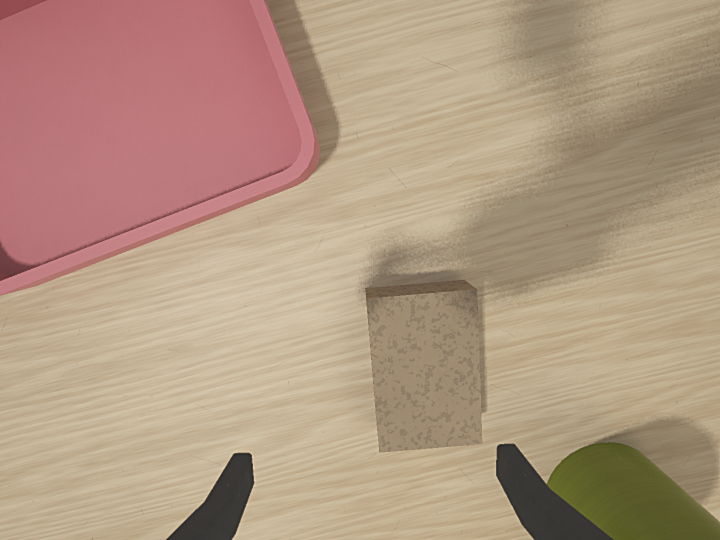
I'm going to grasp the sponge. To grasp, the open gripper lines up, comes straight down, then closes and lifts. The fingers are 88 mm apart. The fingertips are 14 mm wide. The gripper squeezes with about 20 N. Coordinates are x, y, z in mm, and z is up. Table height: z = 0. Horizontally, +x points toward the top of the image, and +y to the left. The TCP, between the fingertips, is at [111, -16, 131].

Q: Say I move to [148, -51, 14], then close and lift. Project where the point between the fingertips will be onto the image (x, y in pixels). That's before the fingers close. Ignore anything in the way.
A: [421, 292]

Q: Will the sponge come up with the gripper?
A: Yes

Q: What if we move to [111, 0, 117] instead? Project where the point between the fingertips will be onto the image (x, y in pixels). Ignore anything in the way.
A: [331, 443]

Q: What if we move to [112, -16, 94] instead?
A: [371, 410]
